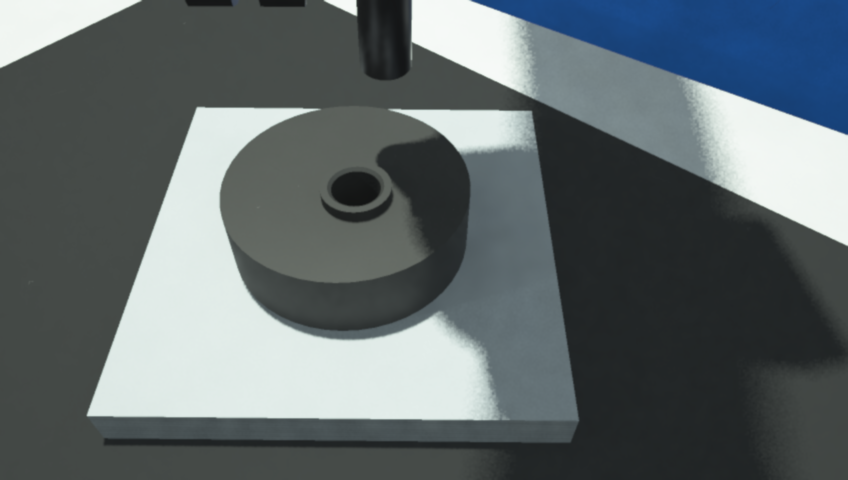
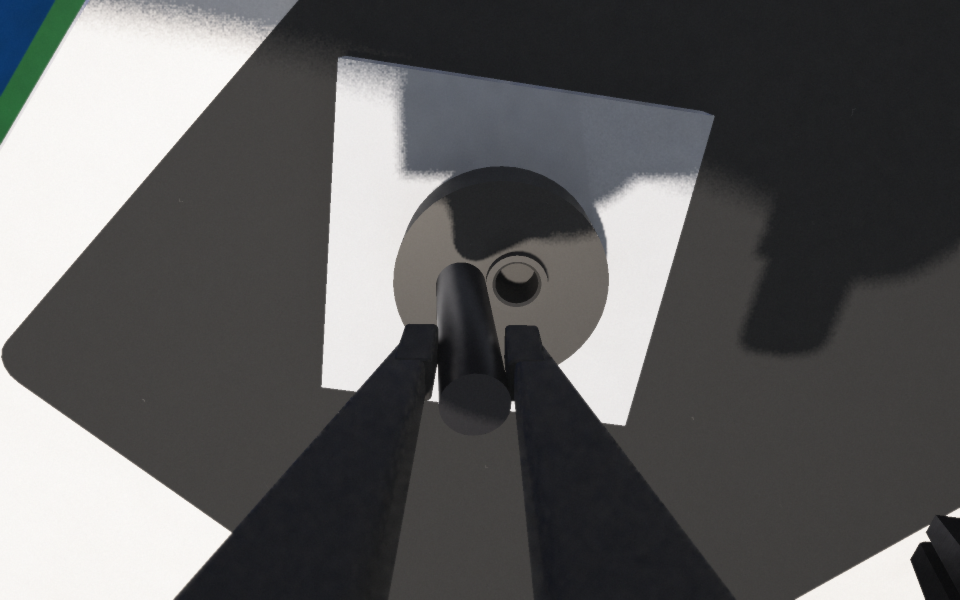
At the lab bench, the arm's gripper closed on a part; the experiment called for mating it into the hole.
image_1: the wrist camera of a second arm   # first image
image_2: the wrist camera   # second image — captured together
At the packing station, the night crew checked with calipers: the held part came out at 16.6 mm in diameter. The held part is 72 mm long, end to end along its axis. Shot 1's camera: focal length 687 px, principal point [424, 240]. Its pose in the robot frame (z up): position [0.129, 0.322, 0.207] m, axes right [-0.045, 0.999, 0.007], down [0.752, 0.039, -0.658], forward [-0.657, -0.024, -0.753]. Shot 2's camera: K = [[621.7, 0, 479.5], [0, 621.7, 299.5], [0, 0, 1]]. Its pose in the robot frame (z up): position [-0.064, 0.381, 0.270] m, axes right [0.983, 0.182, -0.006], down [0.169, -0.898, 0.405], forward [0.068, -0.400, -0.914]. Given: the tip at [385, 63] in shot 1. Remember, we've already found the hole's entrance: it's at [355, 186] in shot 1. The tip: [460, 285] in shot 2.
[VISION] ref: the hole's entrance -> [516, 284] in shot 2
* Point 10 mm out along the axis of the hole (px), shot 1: [353, 164]
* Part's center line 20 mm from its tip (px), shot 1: [384, 9]
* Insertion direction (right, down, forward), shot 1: [-0.01, 0.66, 0.75]
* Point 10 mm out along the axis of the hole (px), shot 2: [518, 295]
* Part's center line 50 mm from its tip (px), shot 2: [469, 358]
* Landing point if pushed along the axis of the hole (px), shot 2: [463, 252]
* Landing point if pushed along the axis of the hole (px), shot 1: [388, 142]
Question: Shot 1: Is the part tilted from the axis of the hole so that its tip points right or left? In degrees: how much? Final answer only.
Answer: Left, 1°
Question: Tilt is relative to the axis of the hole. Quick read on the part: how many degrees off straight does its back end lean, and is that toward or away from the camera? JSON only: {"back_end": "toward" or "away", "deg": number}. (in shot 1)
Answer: {"back_end": "toward", "deg": 5}
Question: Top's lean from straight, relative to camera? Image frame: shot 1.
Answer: 5° toward the camera.
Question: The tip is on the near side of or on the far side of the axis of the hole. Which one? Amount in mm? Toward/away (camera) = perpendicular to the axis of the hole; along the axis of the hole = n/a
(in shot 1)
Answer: Far side, 21 mm
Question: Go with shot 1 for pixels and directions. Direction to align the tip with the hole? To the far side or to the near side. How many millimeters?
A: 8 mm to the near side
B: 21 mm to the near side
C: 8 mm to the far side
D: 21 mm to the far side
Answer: B
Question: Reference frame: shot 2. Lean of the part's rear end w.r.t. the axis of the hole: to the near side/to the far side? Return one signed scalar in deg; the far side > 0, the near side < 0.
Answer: 0
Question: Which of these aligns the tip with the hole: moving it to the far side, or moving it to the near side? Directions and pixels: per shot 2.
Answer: Far side
